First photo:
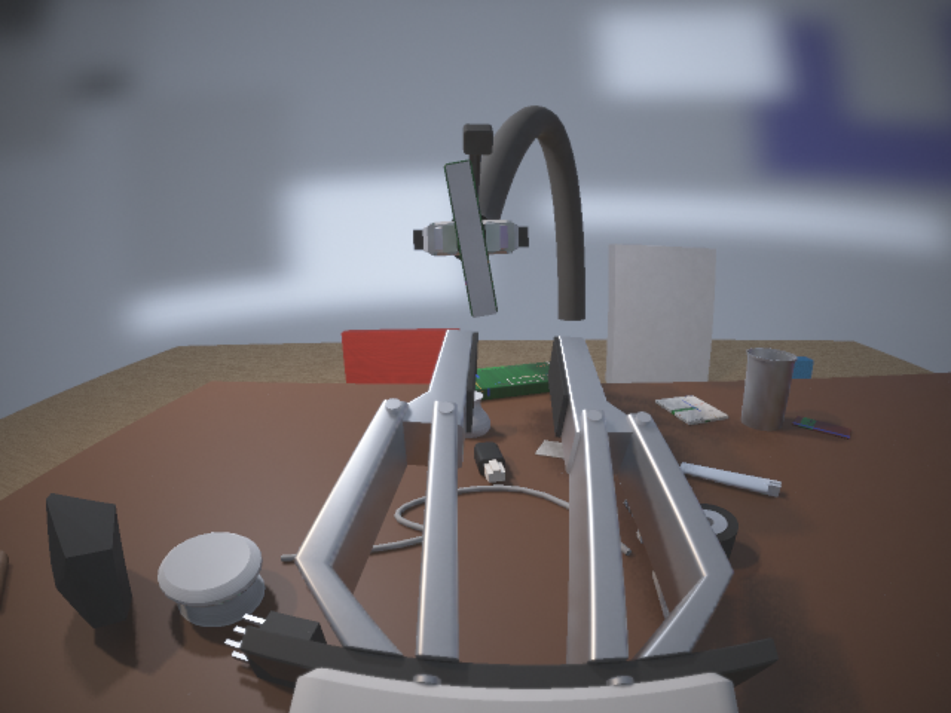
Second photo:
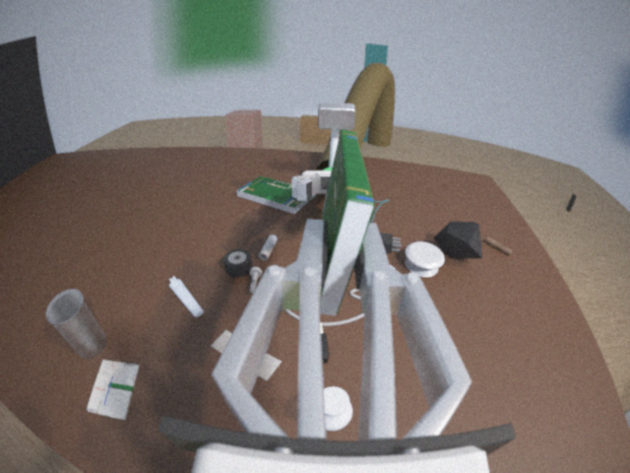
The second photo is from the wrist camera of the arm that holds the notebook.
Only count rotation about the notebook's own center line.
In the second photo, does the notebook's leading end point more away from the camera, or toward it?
away

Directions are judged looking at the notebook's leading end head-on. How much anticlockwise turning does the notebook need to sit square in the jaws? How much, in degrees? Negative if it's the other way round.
-8

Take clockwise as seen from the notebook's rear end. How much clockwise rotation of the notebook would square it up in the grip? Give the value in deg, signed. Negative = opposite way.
-8
